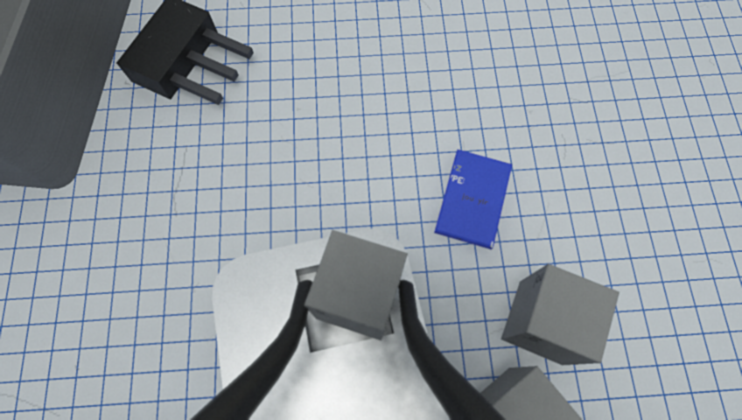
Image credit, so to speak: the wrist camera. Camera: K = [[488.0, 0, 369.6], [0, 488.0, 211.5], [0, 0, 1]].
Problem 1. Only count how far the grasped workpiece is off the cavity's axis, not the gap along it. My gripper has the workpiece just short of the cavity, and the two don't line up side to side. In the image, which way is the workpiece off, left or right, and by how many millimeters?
Right, 5 mm
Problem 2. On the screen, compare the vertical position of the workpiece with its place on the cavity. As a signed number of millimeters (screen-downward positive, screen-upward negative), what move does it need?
+1 mm
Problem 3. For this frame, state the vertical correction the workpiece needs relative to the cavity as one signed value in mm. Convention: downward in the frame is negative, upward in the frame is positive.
-1 mm
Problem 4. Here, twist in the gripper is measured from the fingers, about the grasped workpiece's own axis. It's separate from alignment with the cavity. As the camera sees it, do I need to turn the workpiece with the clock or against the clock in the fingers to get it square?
against
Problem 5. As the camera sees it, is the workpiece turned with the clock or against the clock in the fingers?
with
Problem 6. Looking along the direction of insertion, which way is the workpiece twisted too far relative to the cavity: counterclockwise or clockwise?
clockwise
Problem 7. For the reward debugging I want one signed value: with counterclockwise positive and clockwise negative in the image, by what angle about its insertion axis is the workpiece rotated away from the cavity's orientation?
-31°
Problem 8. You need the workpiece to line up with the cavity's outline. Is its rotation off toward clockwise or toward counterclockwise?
It's off toward clockwise.
